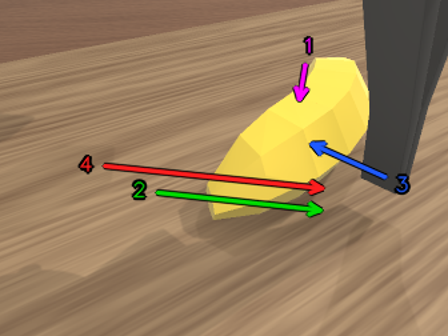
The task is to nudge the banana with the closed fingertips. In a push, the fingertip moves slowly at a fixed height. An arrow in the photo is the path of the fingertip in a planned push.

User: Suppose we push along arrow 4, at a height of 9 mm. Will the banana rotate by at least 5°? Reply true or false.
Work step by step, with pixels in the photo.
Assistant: The push goes from (104, 166) to (321, 188).
In the photo, it goes mostly right.
The center of mass is at (312, 118). Projected to the push's height, it's at (312, 129).
The push's line passes below the center of mass.
Pushing right, below the center of mass, turns it counterclockwise.
Answer: true
